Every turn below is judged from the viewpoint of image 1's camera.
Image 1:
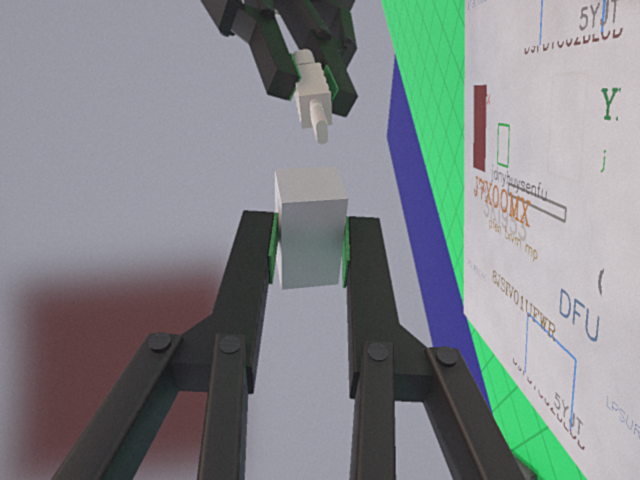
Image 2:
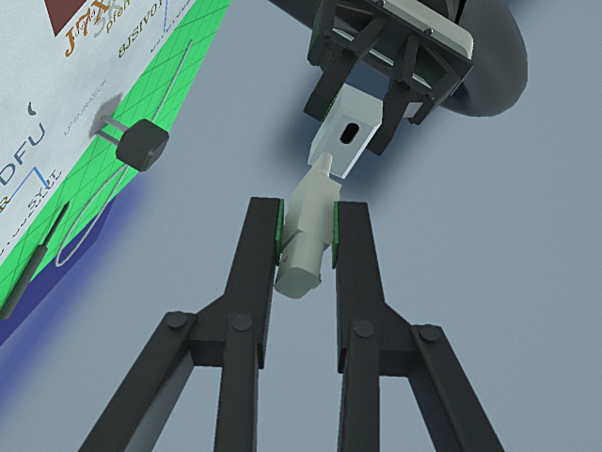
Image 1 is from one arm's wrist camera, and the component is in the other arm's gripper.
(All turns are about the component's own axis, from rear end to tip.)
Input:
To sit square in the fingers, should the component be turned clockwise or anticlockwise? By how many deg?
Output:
Clockwise, 28 deg
